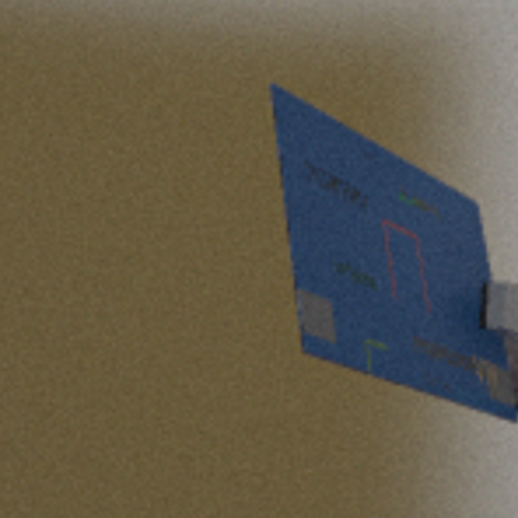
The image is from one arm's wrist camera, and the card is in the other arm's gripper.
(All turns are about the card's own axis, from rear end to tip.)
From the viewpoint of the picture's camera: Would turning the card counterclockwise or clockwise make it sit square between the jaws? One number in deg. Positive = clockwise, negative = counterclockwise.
+18
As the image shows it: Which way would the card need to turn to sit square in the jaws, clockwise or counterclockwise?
clockwise
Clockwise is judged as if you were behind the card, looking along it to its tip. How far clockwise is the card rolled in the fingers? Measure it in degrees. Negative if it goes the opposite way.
+18
